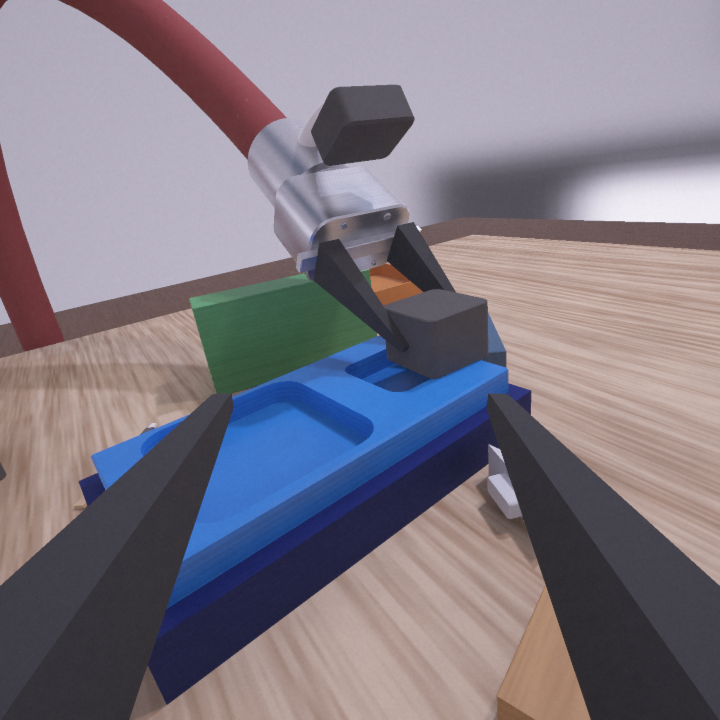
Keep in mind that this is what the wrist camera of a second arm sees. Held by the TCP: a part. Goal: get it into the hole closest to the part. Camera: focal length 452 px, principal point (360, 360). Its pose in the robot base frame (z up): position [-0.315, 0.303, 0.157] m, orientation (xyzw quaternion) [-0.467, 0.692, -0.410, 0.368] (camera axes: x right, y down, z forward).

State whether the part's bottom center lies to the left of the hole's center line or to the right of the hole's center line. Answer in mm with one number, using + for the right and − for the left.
22.0
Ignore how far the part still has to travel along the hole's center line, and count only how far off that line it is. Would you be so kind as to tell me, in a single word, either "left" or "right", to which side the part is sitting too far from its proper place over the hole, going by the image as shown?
right
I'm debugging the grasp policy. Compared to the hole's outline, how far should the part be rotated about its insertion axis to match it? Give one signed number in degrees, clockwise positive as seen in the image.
-5°
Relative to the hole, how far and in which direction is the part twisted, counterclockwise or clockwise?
It's twisted 5° clockwise.
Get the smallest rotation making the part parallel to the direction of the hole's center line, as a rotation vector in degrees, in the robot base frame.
[0, 0, 0]
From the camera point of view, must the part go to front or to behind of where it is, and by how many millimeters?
To front, 7.6 mm
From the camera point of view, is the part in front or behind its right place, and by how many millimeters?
Behind, 7.6 mm
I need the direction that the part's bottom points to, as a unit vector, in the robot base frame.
[0.00, 0.00, -1.00]
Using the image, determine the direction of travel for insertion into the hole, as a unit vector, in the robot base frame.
[0.00, 0.00, -1.00]
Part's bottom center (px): (436, 357)
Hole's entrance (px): (400, 365)
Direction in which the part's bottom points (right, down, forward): [0.13, 0.91, 0.39]
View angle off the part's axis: 66°
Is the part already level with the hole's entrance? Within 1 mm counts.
Yes
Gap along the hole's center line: 0.2 mm
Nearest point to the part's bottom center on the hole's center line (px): (400, 365)
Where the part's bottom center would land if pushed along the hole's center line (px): (436, 357)
